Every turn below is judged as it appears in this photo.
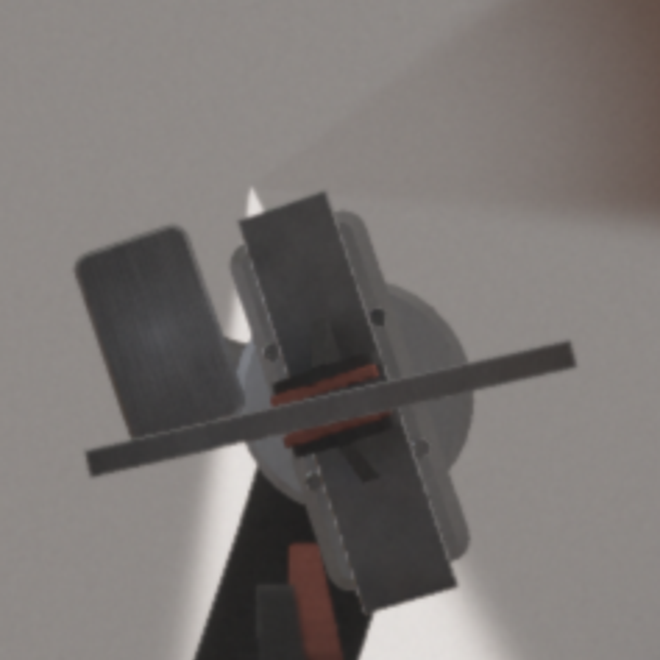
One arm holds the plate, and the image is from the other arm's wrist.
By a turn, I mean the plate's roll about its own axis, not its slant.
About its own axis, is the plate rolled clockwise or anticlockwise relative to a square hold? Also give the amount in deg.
Clockwise, 5°

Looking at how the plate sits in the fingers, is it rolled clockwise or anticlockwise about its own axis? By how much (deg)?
Clockwise, 5°
